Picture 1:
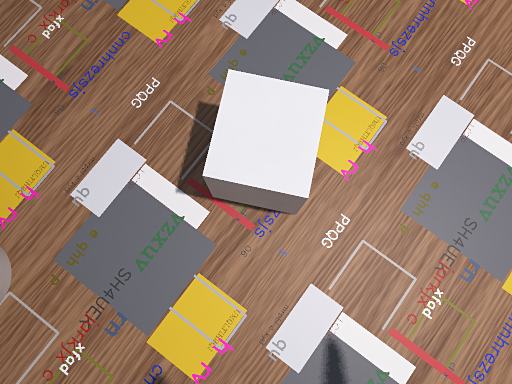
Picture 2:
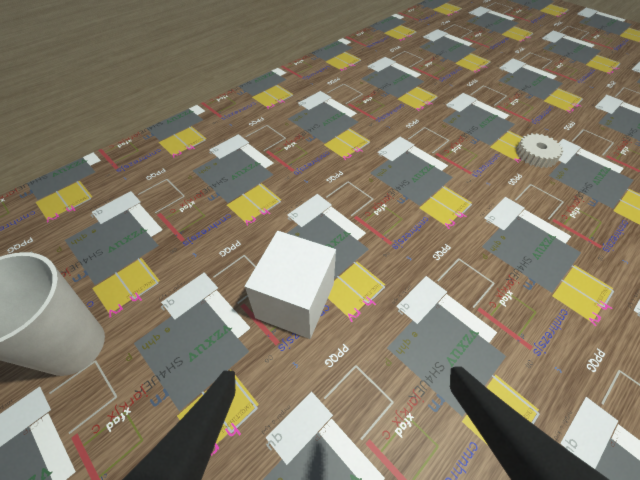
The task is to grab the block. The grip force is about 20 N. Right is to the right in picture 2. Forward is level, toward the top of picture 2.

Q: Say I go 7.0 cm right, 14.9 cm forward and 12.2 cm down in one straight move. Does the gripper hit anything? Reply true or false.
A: false
